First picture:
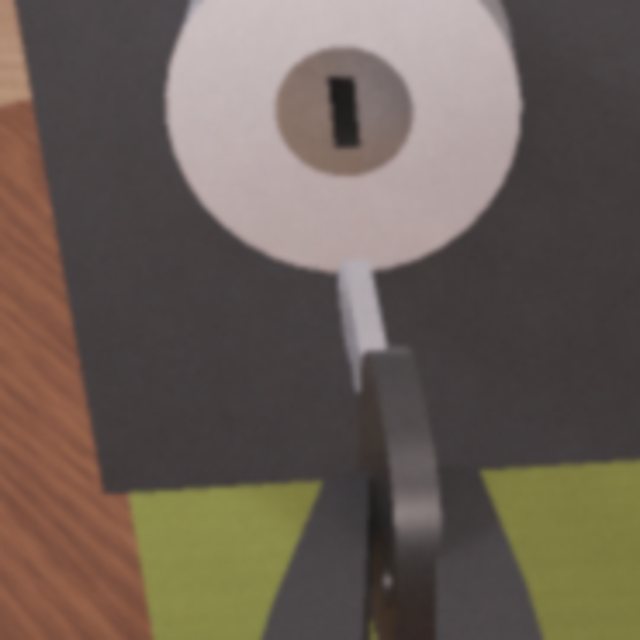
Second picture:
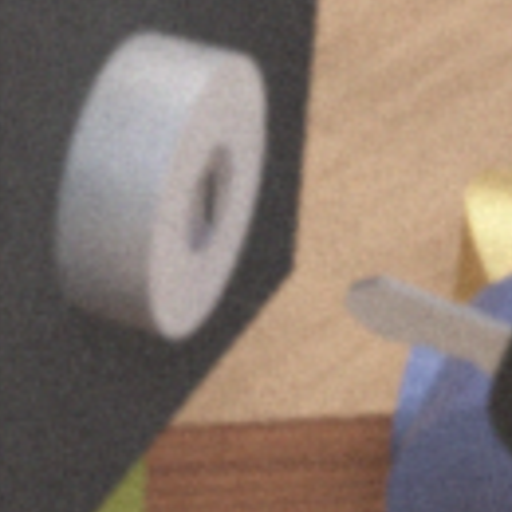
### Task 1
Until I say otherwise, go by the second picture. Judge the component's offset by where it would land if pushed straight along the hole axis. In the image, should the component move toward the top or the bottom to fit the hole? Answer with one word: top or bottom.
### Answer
top

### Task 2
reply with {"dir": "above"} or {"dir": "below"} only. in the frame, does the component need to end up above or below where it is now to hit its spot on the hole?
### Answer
{"dir": "above"}

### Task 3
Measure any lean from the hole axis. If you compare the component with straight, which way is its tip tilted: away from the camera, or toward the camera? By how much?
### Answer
Toward the camera, 12.5 degrees

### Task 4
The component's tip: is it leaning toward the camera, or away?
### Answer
toward

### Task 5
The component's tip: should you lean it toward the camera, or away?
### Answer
away

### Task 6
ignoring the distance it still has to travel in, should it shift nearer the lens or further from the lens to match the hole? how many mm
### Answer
nearer the lens, 4.3 mm

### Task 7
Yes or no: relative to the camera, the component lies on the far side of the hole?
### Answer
Yes

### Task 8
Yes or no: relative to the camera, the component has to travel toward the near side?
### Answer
Yes

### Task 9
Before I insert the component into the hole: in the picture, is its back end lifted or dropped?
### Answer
Dropped
